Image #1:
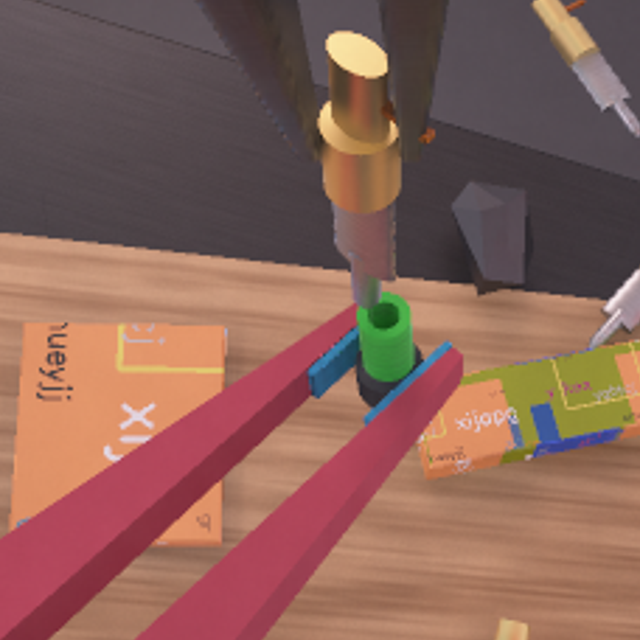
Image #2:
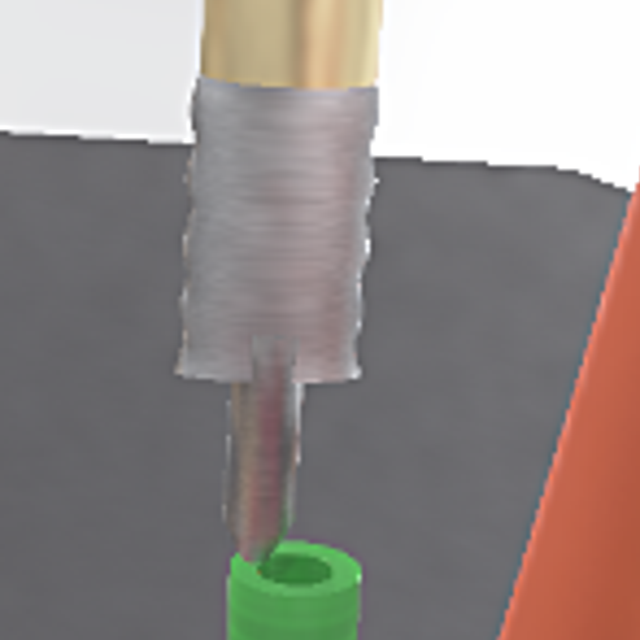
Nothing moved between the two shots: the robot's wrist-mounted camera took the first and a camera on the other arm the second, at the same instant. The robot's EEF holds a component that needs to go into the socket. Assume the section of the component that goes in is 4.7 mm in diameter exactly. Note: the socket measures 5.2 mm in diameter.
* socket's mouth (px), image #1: [383, 315]
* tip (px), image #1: [367, 304]
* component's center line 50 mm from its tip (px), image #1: [359, 94]
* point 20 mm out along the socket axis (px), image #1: [376, 243]
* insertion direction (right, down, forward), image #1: [0.00, 0.43, 0.90]
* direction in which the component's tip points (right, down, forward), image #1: [-0.05, 0.43, 0.90]
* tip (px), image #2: [254, 558]
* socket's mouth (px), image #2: [295, 568]
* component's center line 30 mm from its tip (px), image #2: [285, 109]
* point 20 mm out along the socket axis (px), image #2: [307, 283]
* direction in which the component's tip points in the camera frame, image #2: [-0.04, 0.95, 0.32]
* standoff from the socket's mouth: 1.2 mm
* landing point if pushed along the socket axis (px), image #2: [254, 574]
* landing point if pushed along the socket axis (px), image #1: [367, 308]
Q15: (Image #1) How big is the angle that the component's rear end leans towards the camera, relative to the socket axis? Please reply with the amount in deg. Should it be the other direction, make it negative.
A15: 0
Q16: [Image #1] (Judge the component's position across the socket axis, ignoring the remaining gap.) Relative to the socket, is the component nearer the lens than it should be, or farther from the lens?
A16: Farther
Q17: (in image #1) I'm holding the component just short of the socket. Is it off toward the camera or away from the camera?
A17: It's off away from the camera.
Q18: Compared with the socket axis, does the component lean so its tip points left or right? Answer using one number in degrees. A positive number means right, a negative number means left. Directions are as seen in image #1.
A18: -3
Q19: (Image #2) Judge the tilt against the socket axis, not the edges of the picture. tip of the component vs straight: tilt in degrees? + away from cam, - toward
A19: -2°
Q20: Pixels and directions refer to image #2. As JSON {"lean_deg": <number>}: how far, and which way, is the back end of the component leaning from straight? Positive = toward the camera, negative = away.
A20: {"lean_deg": -2}
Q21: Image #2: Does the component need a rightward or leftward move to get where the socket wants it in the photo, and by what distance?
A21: Rightward, 2.7 mm
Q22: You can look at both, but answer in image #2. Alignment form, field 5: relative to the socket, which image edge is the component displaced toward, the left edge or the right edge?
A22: Left edge
